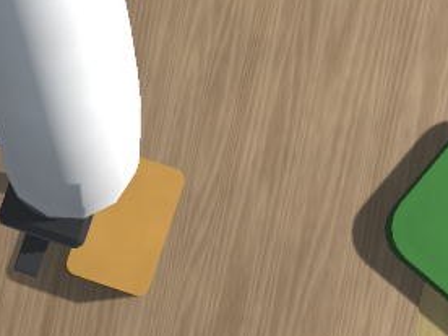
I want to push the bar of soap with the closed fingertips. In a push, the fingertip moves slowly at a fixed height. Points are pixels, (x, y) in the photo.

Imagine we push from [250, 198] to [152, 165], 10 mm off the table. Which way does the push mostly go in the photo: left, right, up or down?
left

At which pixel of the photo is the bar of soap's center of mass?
[123, 223]

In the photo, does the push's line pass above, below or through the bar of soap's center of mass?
Above it

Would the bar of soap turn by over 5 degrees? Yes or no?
Yes
